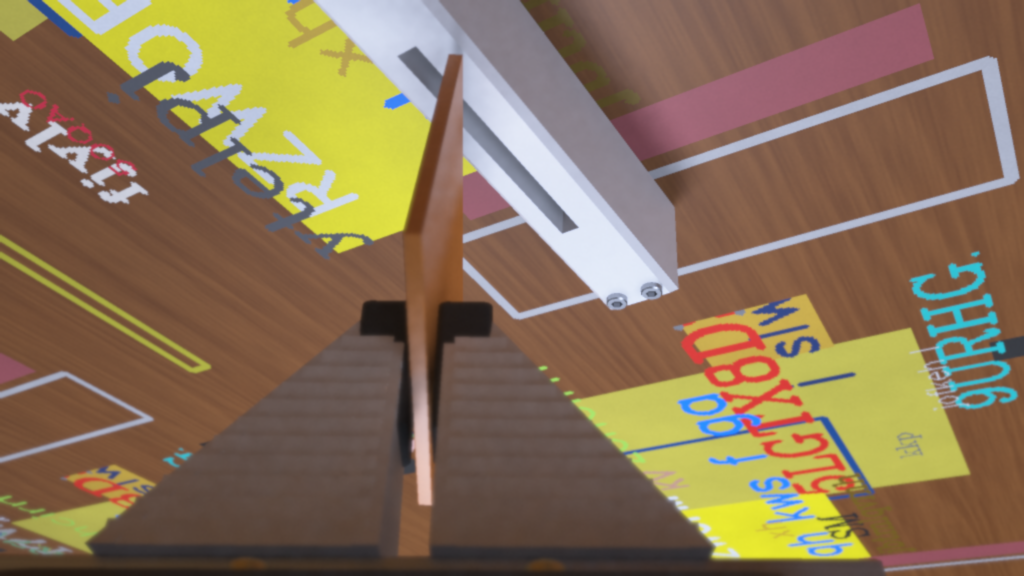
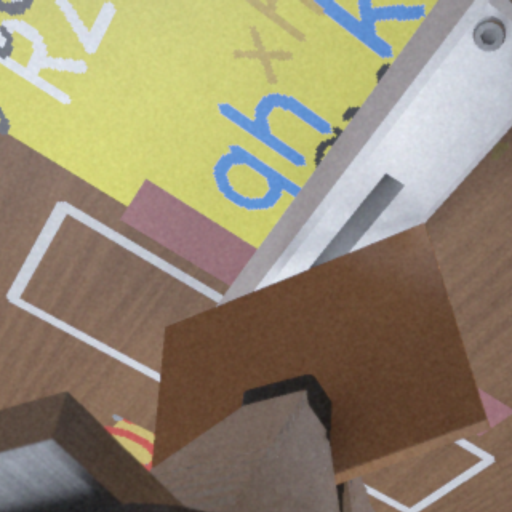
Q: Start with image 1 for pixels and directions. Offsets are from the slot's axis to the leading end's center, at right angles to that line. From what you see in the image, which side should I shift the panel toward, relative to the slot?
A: The right
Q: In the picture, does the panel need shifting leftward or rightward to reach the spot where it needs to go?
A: It needs shifting rightward.
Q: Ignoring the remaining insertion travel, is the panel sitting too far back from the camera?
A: Yes.
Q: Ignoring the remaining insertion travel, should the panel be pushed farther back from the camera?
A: No.
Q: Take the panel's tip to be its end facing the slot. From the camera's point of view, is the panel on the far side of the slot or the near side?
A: The far side
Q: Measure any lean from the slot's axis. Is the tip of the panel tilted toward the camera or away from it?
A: away
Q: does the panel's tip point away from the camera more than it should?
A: yes
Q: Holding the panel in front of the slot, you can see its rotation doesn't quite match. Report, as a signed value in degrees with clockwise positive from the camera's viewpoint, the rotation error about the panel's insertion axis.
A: +35 degrees
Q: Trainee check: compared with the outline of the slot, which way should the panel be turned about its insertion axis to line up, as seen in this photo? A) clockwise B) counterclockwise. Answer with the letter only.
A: B
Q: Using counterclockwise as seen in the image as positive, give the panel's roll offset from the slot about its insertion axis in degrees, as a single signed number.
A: -35
